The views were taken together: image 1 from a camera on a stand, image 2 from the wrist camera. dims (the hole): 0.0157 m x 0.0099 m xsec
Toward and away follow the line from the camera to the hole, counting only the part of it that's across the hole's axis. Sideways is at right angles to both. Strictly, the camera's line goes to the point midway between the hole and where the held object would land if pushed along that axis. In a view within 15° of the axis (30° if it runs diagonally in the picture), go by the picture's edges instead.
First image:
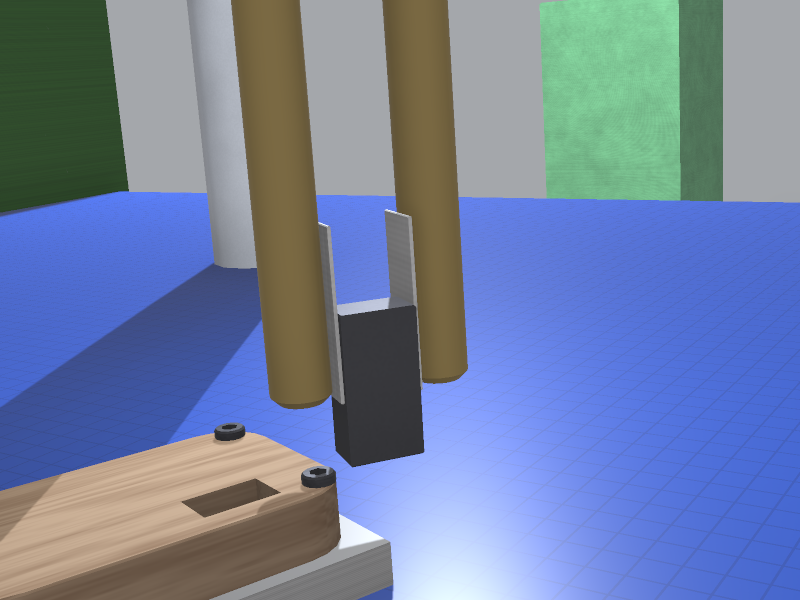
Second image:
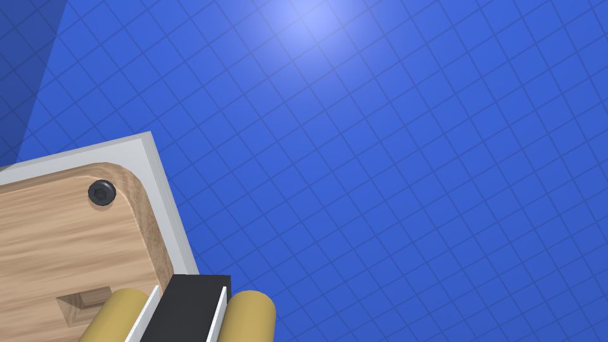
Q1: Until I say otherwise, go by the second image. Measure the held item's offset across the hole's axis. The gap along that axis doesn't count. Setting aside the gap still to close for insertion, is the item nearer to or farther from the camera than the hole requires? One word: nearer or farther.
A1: nearer

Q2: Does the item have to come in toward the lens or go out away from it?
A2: out

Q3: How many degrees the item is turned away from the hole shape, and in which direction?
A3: 14.6° clockwise

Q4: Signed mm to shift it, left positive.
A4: 24.6 mm
